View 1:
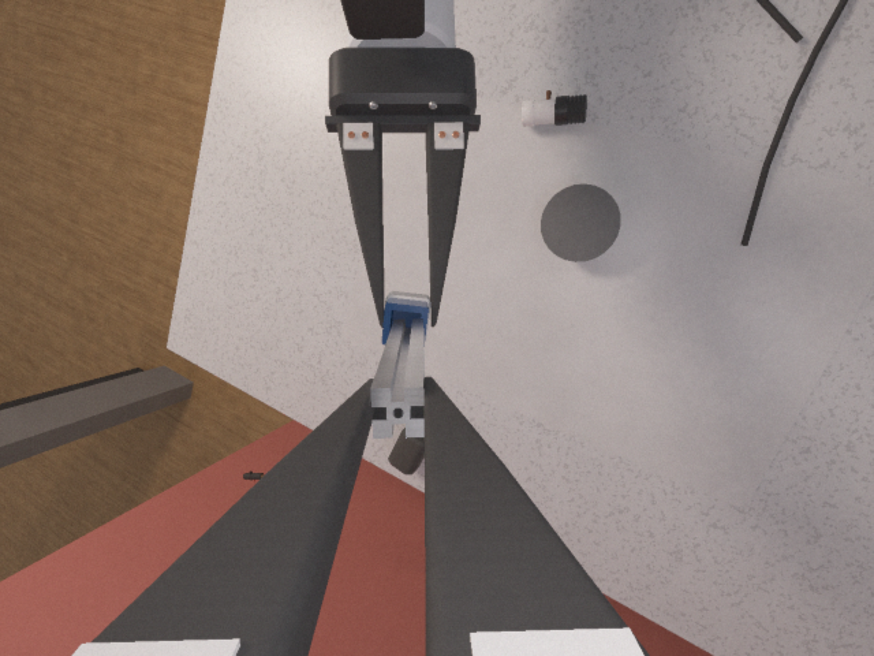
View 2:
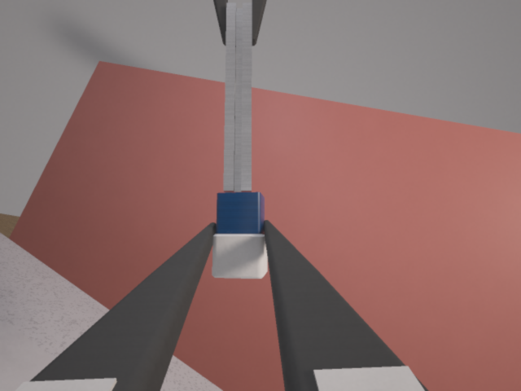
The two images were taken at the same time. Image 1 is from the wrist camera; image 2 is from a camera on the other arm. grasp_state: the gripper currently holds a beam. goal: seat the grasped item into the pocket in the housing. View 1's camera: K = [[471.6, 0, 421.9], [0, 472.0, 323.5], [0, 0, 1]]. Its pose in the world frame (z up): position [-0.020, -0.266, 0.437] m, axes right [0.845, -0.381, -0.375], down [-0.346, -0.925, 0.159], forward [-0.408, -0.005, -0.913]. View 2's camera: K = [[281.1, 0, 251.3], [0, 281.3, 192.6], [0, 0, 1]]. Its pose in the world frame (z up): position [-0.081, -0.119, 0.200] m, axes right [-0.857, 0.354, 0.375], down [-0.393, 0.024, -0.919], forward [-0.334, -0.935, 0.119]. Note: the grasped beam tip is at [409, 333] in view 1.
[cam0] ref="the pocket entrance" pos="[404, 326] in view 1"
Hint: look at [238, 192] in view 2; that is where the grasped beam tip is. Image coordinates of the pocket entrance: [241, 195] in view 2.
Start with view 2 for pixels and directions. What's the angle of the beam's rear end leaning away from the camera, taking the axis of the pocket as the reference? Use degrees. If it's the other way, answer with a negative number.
0

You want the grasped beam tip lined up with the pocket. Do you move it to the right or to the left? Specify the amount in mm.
right, 2.1 mm

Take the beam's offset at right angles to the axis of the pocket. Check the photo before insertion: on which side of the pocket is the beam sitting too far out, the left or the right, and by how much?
The left, 2.1 mm

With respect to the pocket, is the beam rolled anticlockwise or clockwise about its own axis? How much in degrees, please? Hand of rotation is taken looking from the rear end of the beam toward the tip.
anticlockwise, 9°

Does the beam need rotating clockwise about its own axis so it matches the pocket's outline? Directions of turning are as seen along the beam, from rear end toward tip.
yes

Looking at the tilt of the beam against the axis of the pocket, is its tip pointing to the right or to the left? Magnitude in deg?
0°

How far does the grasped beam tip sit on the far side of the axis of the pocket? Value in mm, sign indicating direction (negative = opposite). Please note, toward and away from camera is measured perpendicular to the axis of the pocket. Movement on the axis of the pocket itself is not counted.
3.5

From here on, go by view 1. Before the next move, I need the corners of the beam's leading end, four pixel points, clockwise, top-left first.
[394, 319], [423, 318], [424, 346], [395, 347]

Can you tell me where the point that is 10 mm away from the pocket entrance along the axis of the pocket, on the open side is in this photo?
[404, 330]

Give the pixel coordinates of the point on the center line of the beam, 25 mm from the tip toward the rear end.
[407, 344]

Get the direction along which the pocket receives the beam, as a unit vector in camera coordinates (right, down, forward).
[0.00, -0.18, 0.98]

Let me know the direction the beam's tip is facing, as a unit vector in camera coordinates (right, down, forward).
[0.00, -0.18, 0.98]

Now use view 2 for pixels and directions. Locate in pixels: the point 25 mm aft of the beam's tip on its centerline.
[238, 149]

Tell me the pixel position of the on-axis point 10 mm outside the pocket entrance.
[242, 177]

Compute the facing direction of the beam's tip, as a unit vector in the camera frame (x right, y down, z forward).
[0.00, 0.99, -0.15]

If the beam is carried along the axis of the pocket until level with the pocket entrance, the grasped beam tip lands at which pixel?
[238, 196]

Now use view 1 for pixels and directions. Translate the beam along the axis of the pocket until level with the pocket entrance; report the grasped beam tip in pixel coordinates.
[409, 332]
